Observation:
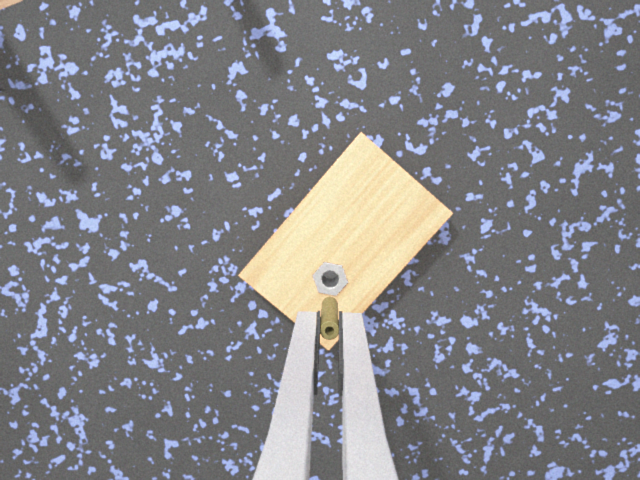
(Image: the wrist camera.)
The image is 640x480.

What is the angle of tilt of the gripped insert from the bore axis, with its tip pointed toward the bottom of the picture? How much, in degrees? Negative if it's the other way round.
-0.3
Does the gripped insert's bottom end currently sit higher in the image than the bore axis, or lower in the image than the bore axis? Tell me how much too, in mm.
0.0 mm
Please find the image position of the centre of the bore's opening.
(330, 279)
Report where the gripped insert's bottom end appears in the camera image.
(329, 304)
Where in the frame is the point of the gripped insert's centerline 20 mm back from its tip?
(329, 320)
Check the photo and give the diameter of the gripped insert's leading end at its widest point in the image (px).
17
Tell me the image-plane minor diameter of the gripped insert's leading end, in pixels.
16
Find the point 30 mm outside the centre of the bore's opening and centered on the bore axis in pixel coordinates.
(329, 296)
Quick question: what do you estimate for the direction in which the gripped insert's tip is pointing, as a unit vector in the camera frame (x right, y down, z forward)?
[0.01, -0.15, 0.99]
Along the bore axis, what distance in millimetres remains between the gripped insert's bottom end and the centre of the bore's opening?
Hard to tell when looking along the axis: about 24 to 50 mm. A side view would help.
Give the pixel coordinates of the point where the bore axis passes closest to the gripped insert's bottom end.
(329, 304)
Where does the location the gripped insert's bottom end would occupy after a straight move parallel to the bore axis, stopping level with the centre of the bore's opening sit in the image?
(330, 279)
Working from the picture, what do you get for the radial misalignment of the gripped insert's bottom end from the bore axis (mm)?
0.1
